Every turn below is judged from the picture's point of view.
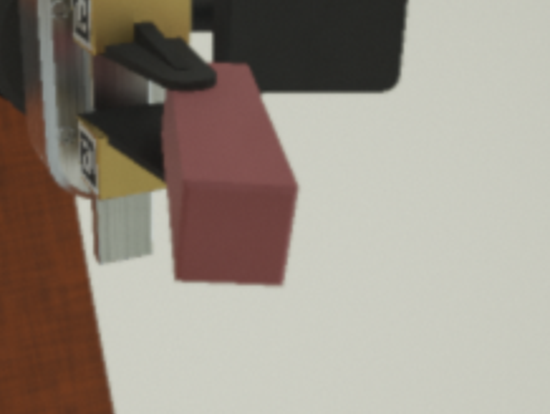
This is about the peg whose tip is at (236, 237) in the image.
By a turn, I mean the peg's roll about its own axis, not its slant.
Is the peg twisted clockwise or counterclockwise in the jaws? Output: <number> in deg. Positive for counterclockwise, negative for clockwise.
-5
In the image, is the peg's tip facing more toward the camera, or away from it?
Toward
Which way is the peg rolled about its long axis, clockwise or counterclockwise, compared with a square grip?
Clockwise
